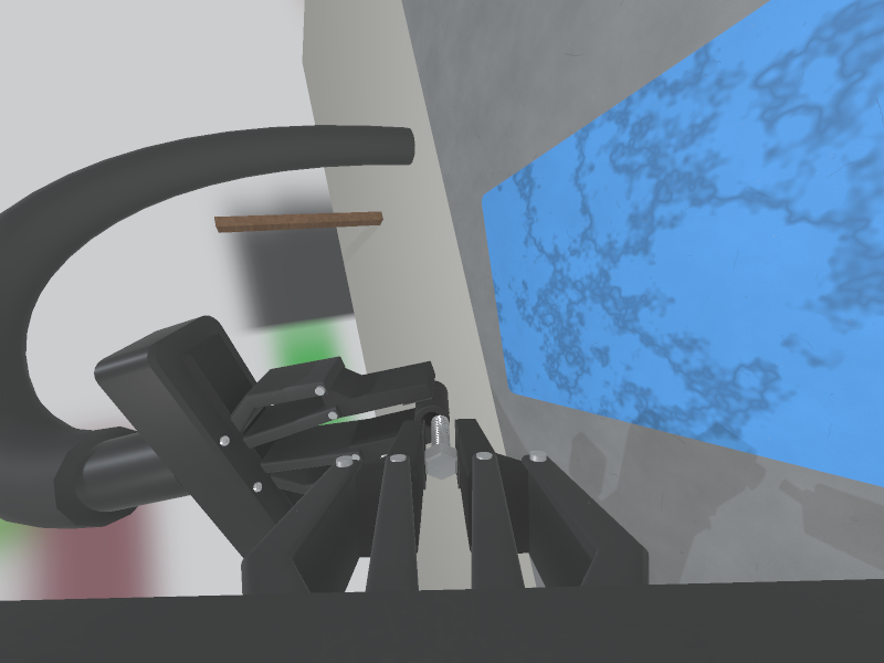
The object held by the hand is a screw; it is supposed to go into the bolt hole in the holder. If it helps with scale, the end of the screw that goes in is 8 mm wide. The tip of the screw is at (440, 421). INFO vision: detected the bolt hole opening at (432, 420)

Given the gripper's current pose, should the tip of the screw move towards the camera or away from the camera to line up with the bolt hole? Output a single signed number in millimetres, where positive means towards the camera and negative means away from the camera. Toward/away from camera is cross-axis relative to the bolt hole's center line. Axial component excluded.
-6
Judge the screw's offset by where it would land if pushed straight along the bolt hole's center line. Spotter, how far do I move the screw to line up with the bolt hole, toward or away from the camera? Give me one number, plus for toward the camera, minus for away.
-6 mm
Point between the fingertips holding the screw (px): (440, 446)
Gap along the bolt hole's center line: 8 mm
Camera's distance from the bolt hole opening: 17.5 cm
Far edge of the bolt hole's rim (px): (432, 427)
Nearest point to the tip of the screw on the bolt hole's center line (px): (432, 431)
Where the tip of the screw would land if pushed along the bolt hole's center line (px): (439, 410)
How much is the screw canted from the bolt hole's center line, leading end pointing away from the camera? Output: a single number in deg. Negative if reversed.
0
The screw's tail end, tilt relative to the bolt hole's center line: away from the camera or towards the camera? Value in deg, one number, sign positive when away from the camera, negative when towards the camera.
0
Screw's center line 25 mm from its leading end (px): (441, 462)
